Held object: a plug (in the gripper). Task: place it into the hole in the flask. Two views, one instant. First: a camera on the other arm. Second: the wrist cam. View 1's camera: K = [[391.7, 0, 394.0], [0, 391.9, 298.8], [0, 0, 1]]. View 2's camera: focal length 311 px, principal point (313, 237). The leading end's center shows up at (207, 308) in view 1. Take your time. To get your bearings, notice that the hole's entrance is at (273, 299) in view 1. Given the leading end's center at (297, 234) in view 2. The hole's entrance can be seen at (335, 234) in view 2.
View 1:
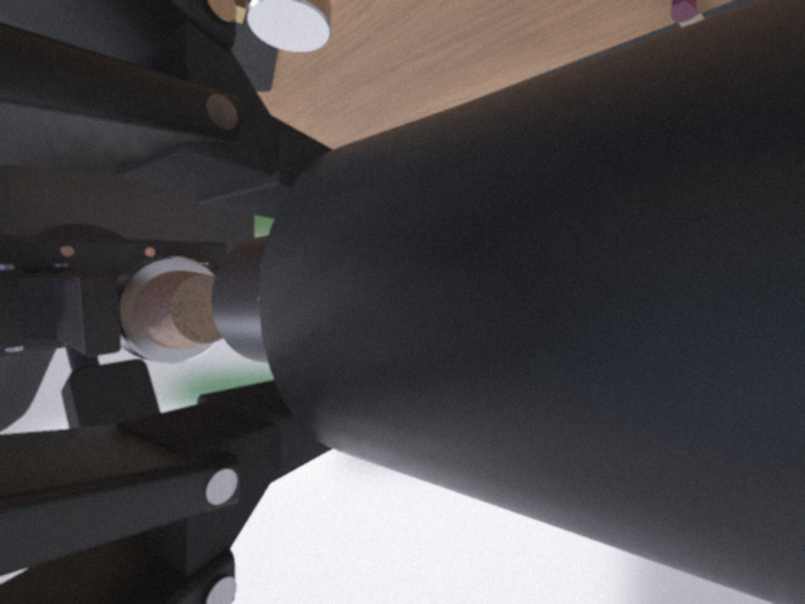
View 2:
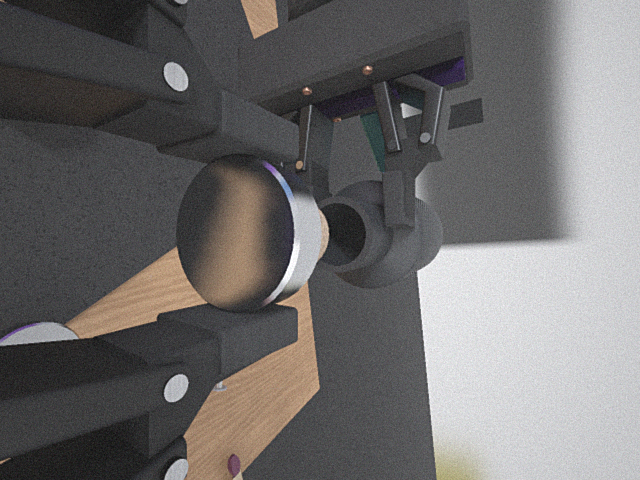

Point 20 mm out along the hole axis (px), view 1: (236, 299)
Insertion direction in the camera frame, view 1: [0.78, 0.00, -0.62]
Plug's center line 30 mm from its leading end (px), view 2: (241, 233)
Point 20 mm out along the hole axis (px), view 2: (315, 234)
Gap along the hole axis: 39 mm
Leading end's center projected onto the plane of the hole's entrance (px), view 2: (342, 234)
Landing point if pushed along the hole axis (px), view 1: (274, 311)
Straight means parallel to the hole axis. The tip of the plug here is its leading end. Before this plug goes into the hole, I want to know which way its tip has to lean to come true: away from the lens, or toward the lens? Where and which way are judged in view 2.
Toward the lens
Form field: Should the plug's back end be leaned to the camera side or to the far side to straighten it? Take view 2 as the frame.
The back end should be leaned 2° to the far side.
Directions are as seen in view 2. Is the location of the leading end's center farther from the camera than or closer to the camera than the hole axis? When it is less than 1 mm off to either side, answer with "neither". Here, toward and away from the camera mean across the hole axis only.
Closer
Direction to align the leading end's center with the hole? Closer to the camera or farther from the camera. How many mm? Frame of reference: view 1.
0 mm
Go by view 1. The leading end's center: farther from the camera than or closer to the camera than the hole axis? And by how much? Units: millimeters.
0 mm
